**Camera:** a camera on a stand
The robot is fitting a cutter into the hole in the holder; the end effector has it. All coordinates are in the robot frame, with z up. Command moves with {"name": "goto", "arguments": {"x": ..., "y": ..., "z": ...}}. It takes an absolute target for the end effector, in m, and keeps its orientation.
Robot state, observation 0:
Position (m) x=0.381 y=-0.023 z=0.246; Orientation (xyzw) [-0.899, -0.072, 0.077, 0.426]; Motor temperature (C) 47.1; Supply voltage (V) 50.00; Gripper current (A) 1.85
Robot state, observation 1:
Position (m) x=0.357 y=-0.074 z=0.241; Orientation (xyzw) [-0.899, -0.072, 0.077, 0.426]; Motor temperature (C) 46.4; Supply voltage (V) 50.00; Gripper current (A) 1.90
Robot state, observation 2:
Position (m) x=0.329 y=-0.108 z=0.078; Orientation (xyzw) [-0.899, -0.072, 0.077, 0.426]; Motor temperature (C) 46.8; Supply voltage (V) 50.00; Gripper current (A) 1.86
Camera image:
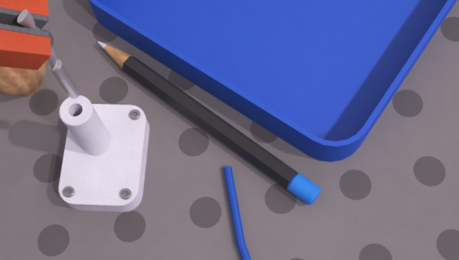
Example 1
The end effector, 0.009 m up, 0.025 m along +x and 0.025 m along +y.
{"name": "goto", "arguments": {"x": 0.354, "y": -0.083, "z": 0.087}}
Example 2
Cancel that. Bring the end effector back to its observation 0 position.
{"name": "goto", "arguments": {"x": 0.381, "y": -0.023, "z": 0.246}}
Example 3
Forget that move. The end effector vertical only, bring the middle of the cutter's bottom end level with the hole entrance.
{"name": "goto", "arguments": {"x": 0.329, "y": -0.108, "z": 0.065}}
